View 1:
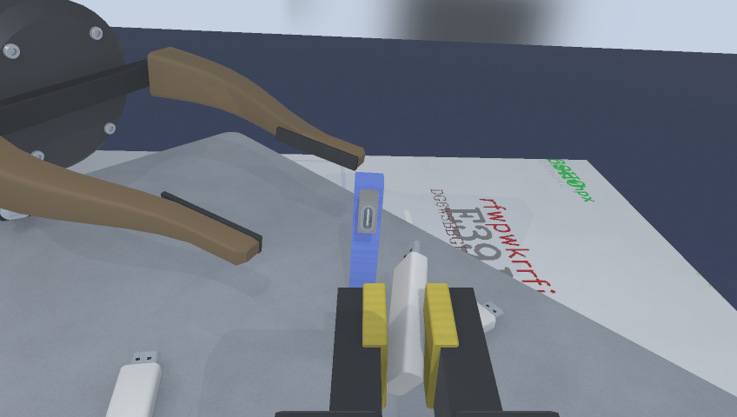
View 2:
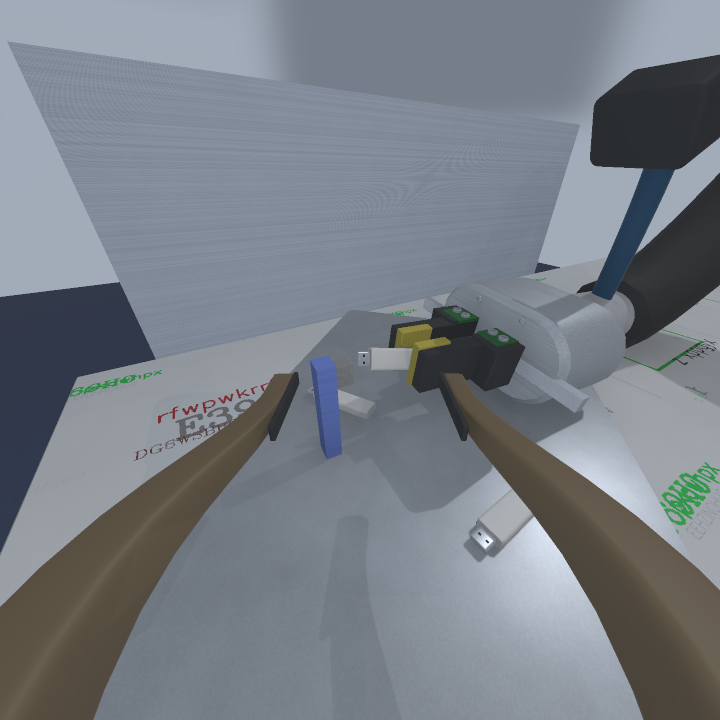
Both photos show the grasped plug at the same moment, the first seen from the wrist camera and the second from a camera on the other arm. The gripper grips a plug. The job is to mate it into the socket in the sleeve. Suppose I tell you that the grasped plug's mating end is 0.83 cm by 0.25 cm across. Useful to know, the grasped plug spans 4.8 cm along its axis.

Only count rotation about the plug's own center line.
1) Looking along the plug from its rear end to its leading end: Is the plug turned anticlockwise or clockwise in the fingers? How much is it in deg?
Clockwise, 29 degrees
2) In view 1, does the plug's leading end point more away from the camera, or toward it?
Away
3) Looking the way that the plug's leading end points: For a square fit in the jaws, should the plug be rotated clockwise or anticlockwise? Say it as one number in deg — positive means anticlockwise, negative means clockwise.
+29
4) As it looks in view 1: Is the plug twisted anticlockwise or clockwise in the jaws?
Clockwise
